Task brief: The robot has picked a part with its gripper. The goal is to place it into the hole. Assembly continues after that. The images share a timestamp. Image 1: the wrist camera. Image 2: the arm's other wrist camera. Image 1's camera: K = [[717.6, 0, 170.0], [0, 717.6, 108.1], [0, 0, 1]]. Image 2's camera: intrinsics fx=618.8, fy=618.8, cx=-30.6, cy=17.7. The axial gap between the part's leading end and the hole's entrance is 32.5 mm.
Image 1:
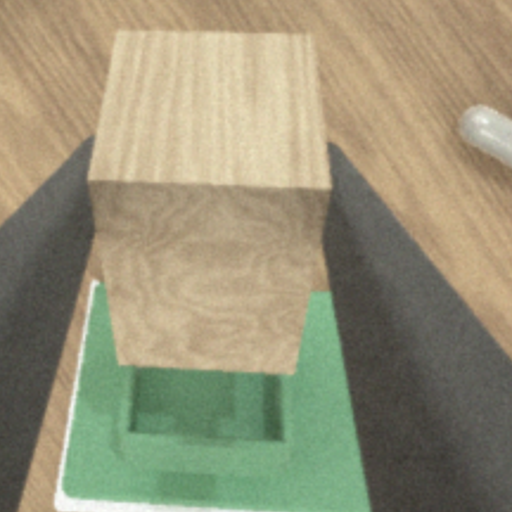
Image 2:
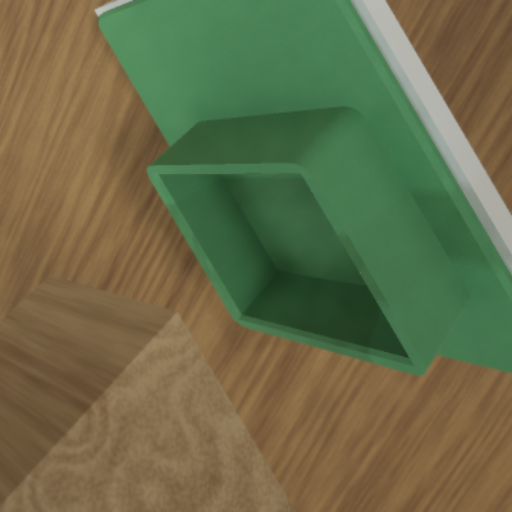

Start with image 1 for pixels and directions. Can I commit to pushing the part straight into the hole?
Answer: Yes. It's lined up and straight, so guide it straight in.
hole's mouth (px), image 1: [207, 361]
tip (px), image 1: [208, 292]
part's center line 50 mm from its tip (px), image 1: [211, 133]
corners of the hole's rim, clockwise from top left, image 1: [143, 295], [276, 302], [281, 439], [129, 429]
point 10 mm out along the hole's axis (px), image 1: [207, 342]
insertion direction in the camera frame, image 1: [0.03, 0.71, 0.70]
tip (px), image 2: [157, 381]
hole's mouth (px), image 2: [265, 256]
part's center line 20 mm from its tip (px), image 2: [74, 477]
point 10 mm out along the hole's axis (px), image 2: [235, 291]
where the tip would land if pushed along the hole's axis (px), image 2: [265, 256]
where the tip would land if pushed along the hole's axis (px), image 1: [207, 362]
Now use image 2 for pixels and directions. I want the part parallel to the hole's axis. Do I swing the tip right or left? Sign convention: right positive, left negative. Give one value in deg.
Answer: 0
